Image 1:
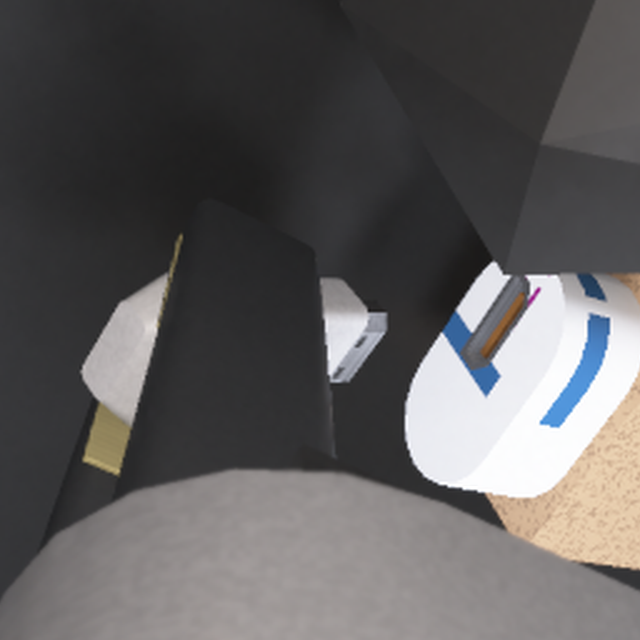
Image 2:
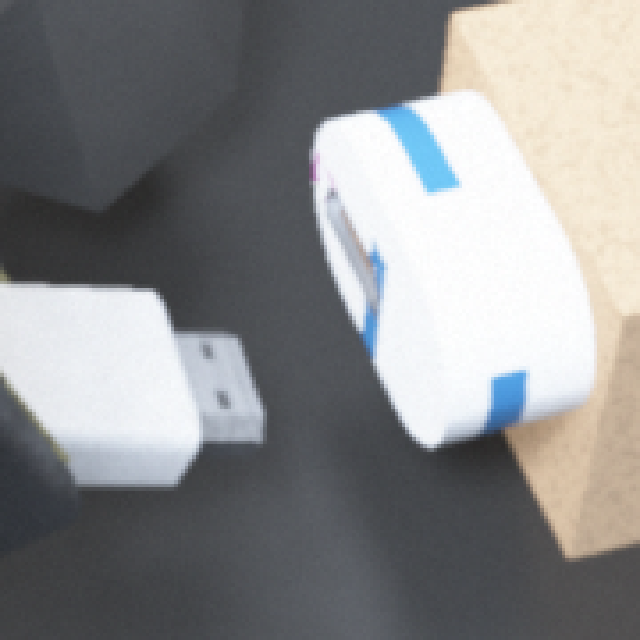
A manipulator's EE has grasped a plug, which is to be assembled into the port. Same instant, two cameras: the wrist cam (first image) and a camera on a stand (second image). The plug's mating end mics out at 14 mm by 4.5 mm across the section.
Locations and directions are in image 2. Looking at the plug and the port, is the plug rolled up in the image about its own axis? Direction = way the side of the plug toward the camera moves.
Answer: No
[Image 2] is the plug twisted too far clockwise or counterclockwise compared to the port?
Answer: clockwise
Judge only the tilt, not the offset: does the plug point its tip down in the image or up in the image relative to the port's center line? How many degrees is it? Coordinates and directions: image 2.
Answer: Down, 13°
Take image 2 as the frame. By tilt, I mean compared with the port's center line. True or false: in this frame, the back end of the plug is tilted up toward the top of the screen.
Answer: True
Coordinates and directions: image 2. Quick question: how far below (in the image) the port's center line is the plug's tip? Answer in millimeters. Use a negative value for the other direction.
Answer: 12
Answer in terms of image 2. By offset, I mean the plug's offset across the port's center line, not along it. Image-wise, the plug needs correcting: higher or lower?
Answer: Higher
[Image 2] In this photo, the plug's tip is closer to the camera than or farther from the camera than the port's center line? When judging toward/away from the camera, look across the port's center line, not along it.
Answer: Closer
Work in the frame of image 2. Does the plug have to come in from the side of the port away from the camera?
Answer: No
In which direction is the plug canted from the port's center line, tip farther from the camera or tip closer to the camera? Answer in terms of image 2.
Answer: Farther
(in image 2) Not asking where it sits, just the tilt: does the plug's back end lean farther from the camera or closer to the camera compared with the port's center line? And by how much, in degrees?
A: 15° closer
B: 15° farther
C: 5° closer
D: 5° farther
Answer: A
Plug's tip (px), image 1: (359, 346)
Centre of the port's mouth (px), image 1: (497, 324)
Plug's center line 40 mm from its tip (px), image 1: (154, 350)
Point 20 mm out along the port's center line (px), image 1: (388, 295)
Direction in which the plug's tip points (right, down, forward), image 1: [0.67, -0.04, 0.74]
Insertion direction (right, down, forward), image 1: [0.84, 0.17, 0.51]
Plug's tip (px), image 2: (243, 389)
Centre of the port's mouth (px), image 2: (353, 246)
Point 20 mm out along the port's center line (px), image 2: (174, 287)
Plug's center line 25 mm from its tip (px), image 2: (21, 383)
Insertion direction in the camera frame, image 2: [0.96, -0.20, 0.21]
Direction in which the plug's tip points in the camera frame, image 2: [0.91, 0.08, 0.42]
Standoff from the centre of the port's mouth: 16 mm
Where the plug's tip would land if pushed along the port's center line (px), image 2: (388, 354)
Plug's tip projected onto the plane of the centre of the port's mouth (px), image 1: (445, 365)
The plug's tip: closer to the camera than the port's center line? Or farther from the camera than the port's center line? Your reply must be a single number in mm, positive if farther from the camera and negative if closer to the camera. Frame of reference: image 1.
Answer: 10
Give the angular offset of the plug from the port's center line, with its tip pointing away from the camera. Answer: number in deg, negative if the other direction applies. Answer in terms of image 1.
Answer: 19
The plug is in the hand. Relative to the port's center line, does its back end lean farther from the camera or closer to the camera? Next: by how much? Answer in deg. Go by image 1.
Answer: Closer, 19°
